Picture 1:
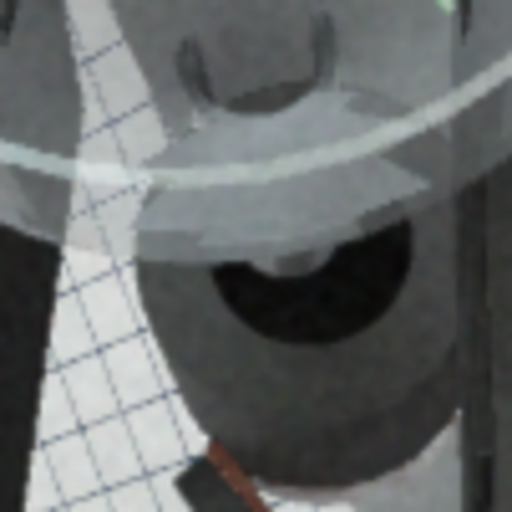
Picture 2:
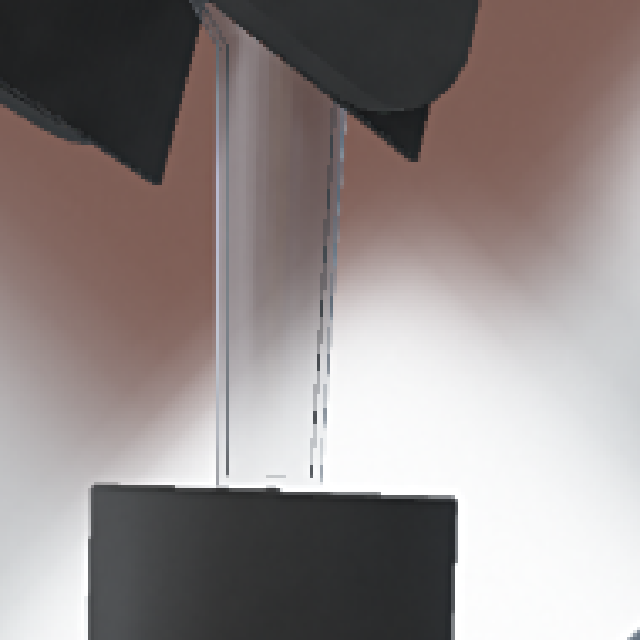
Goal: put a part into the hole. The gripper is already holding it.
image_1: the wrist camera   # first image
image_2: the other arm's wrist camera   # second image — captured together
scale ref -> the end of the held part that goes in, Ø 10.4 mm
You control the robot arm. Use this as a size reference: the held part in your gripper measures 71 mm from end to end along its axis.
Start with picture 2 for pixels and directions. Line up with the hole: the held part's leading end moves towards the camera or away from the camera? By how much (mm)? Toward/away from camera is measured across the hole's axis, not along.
Towards, 2.2 mm
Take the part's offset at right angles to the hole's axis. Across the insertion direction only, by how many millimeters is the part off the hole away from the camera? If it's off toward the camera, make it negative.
+2.2 mm
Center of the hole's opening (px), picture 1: (310, 243)
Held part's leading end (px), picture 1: (288, 226)
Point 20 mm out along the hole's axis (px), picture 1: (297, 153)
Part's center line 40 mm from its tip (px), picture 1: (250, 12)
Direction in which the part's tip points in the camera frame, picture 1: [0.02, 0.46, 0.89]
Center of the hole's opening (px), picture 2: (275, 489)
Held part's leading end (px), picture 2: (268, 487)
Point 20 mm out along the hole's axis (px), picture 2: (283, 229)
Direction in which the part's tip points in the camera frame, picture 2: [-0.03, 1.00, 0.03]
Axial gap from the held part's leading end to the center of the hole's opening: 0.2 mm
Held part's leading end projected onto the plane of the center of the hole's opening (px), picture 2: (268, 489)
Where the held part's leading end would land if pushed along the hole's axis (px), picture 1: (288, 227)
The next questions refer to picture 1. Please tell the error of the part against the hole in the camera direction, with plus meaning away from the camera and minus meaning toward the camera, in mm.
+1.7 mm
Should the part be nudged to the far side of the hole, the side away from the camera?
No
